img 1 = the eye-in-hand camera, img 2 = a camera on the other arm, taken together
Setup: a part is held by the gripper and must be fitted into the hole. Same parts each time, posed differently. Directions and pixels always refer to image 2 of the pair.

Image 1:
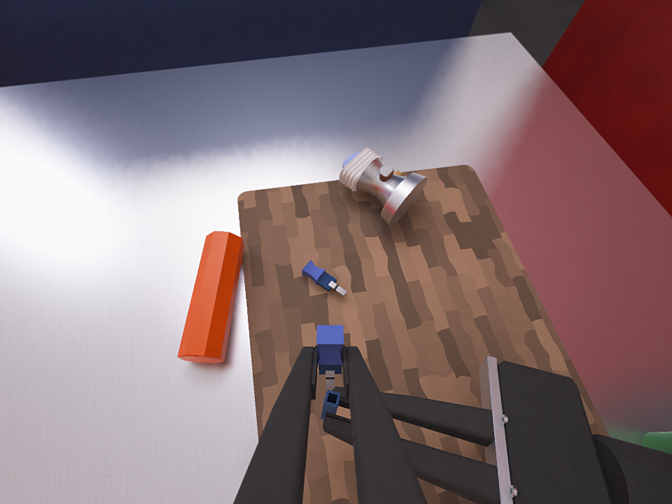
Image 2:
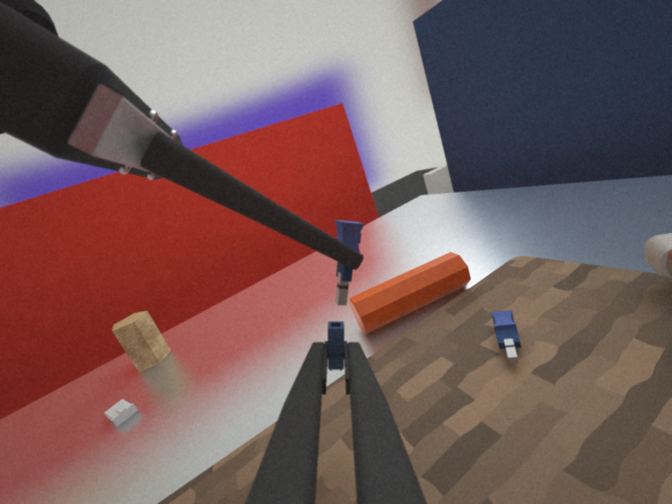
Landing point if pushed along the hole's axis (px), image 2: (340, 321)

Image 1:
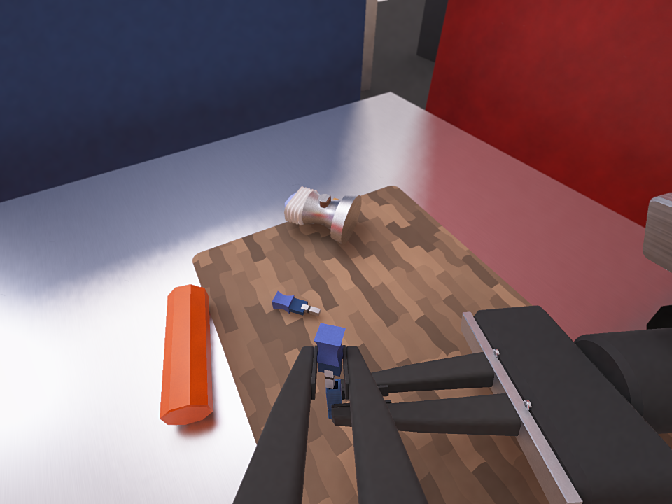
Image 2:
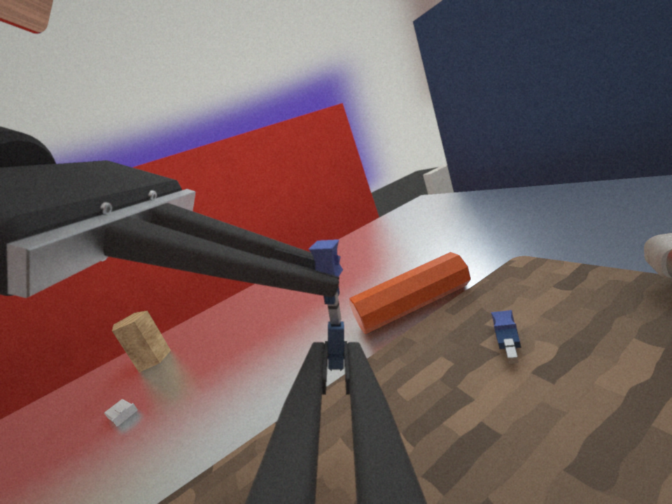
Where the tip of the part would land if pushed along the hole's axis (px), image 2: (336, 323)
